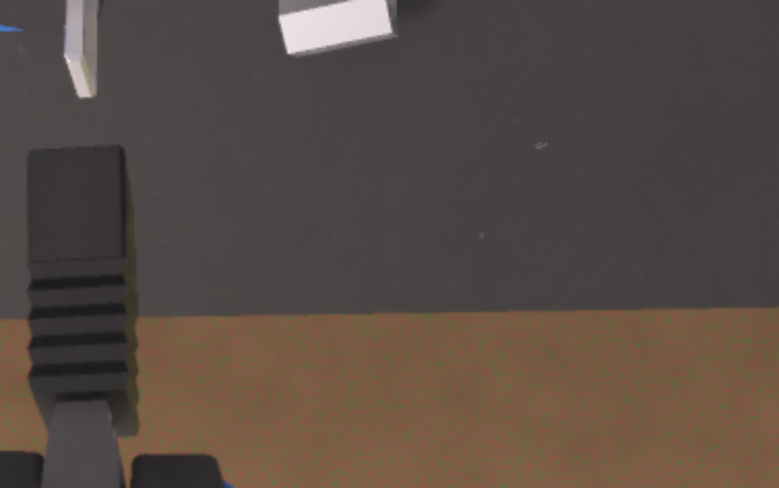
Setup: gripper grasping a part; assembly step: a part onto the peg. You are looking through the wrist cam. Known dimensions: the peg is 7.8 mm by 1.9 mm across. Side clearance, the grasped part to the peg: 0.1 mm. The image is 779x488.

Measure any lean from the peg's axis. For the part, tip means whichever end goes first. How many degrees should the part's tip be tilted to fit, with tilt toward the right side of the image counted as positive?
2°

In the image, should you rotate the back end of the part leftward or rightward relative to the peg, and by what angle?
Leftward, 2°

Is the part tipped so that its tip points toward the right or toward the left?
Its tip points toward the left.

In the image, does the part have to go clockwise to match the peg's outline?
No.

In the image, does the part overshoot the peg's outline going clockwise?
Yes.

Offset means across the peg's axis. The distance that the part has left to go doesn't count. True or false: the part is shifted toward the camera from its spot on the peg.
True
